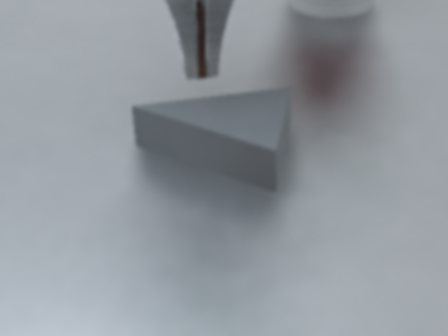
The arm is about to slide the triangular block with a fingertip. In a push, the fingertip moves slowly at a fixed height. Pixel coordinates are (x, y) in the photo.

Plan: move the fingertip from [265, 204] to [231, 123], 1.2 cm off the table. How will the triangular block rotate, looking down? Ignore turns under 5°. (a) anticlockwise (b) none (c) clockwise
a
